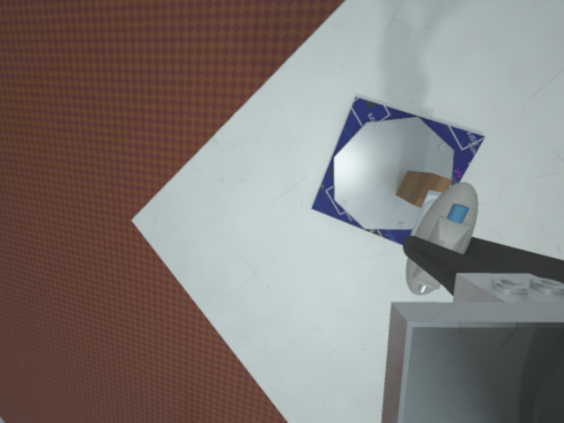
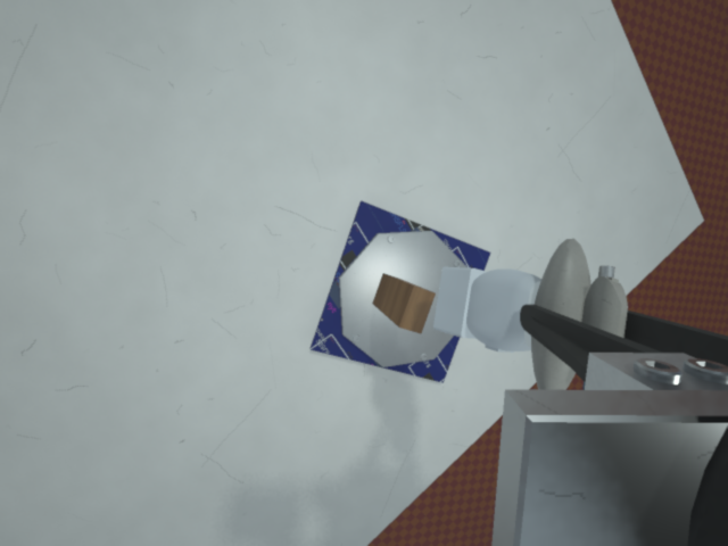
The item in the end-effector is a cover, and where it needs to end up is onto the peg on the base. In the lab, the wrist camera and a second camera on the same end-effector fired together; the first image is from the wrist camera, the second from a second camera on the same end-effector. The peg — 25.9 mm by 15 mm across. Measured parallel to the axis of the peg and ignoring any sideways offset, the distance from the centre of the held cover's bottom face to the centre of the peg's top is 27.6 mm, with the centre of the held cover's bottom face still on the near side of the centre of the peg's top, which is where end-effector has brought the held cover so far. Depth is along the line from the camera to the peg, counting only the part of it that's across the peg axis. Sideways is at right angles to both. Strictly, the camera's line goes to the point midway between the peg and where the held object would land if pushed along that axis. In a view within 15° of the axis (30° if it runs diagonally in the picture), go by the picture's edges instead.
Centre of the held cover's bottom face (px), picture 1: (436, 216)
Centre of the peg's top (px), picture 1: (433, 193)
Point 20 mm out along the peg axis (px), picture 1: (444, 196)
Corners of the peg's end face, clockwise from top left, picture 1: (431, 172), (453, 180), (434, 213), (414, 205)
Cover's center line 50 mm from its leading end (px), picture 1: (438, 243)
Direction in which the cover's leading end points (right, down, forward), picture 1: [0.54, -0.22, 0.81]
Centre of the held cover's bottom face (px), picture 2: (451, 299)
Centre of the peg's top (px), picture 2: (417, 310)
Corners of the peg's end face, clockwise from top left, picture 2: (413, 285), (436, 293), (421, 334), (398, 327)
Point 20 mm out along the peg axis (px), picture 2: (432, 319)
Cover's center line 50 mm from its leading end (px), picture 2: (560, 318)
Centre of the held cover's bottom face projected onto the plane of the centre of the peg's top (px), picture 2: (427, 290)
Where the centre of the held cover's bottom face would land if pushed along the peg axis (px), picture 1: (422, 208)

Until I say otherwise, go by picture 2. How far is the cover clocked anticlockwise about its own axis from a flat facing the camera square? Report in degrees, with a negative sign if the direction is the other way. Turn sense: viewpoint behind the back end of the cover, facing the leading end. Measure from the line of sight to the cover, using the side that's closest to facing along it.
0

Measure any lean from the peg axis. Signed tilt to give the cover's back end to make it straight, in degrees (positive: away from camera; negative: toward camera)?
-15°

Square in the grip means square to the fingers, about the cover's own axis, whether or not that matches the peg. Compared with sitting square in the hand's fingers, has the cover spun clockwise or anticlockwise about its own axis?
Clockwise

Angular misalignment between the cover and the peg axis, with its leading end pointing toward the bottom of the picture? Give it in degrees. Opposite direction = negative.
11

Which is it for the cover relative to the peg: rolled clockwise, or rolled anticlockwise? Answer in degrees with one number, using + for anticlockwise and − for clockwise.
7

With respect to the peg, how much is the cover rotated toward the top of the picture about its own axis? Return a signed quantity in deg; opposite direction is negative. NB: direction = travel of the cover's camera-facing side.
-7

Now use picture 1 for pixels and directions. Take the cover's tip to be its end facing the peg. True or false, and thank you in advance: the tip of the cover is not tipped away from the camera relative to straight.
False
